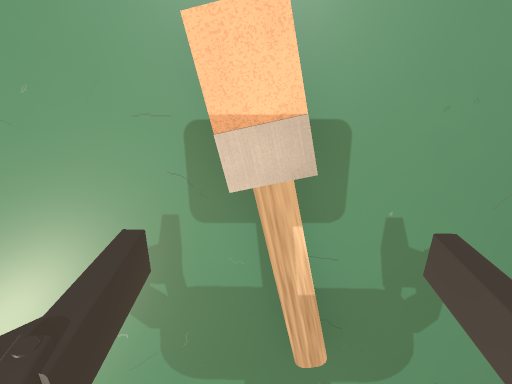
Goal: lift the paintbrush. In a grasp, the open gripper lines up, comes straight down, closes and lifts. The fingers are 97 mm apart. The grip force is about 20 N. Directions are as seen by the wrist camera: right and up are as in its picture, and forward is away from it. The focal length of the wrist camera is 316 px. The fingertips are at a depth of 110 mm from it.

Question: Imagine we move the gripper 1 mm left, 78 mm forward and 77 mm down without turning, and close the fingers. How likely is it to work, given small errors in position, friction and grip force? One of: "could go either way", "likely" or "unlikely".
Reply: could go either way
